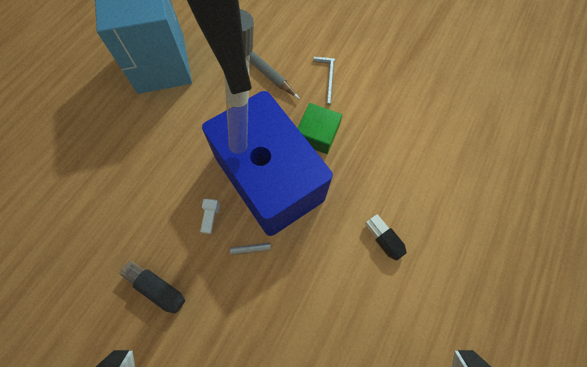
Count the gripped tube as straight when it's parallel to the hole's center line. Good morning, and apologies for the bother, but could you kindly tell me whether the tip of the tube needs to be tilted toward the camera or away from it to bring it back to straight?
Away

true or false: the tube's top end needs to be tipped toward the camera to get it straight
true

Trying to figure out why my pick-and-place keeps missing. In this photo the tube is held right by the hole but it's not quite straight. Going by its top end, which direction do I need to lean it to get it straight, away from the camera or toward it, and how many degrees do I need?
Toward the camera, 4.0°

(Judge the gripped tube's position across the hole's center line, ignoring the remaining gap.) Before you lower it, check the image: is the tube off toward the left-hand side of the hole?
Yes

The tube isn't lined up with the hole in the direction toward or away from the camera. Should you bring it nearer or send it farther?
Nearer

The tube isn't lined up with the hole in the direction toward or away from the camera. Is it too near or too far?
Too far

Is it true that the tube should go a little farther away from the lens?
No

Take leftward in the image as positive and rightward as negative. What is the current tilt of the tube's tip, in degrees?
7.8°

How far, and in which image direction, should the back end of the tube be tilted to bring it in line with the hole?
7.8° to the left
